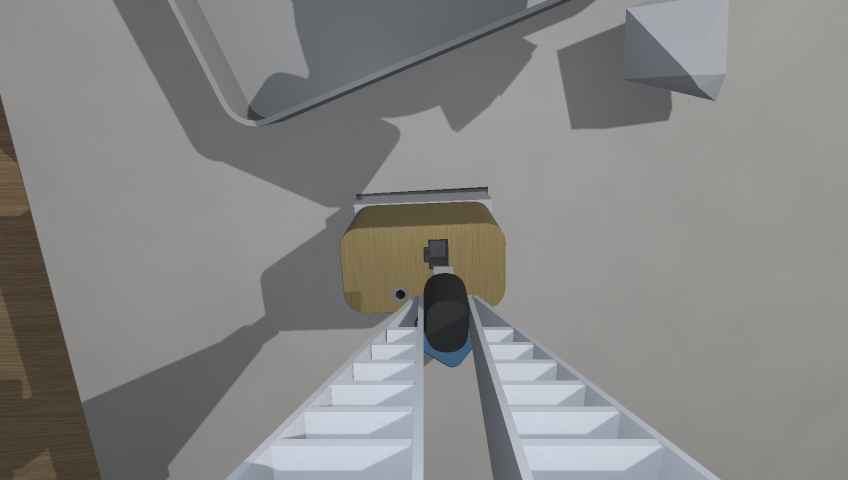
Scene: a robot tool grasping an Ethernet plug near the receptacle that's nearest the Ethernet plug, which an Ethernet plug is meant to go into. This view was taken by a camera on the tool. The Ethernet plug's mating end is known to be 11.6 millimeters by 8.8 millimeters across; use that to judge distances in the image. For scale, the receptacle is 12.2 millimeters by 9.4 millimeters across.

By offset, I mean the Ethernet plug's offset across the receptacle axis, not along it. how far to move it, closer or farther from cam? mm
farther, 3 mm
